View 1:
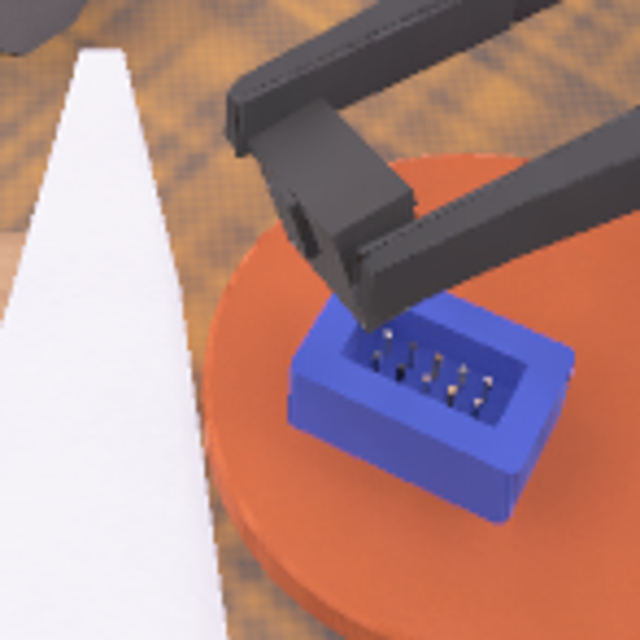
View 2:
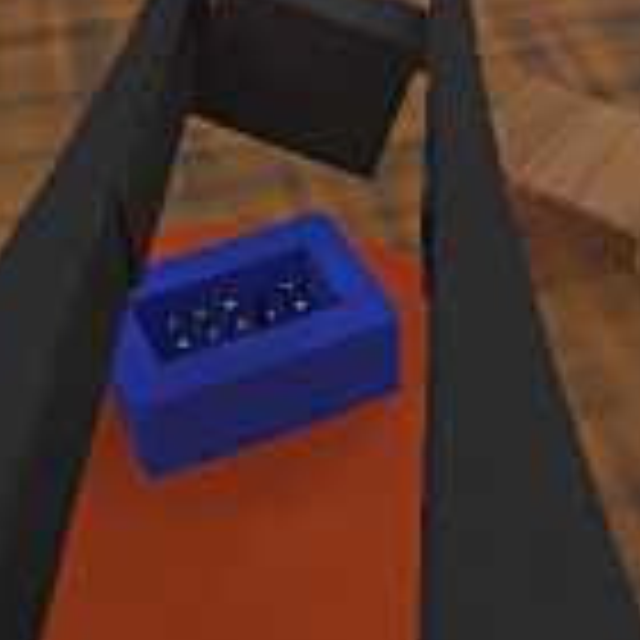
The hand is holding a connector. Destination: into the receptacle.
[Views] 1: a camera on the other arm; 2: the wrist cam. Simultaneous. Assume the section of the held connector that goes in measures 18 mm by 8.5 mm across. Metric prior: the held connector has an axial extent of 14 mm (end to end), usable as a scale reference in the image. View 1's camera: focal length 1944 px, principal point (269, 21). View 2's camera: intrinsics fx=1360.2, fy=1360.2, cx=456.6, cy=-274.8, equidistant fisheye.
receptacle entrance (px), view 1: (433, 359)
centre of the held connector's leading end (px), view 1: (363, 266)
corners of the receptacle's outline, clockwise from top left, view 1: (374, 294), (528, 364), (496, 428), (338, 355)
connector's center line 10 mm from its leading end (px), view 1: (336, 193)
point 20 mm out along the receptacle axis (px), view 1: (452, 249)
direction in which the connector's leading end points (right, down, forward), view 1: [0.29, 0.78, 0.56]
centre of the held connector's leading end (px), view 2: (282, 126)
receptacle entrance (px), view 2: (234, 303)
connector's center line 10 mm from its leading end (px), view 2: (316, 34)
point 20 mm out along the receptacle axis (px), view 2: (213, 143)
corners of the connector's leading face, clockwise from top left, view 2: (200, 71), (380, 137), (370, 182), (179, 112)
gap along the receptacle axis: 16.4 mm
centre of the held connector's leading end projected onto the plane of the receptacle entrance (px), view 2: (294, 254)
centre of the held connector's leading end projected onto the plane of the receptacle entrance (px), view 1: (352, 355)
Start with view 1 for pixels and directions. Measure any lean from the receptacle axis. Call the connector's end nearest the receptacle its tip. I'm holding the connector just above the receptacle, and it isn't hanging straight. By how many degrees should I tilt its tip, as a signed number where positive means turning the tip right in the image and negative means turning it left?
-20°
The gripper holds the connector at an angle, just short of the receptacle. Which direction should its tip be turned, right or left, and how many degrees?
Left, 20 degrees
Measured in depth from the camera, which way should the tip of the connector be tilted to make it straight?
Away from the camera
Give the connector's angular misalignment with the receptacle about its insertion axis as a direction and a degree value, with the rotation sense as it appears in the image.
clockwise 34 deg
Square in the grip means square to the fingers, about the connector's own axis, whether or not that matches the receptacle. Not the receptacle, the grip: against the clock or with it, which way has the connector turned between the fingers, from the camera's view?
with
